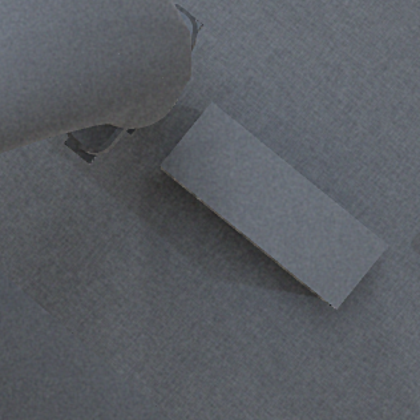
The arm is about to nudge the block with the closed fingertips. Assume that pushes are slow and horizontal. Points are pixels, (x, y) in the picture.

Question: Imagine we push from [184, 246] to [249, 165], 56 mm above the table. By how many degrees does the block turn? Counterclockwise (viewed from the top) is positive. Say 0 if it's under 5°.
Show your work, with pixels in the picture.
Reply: In the picture, it goes mostly up.
The center of mass is at [268, 205].
The push's line passes left of the center of mass.
Pushing up, left of the center of mass, turns it clockwise.
Answer: -31
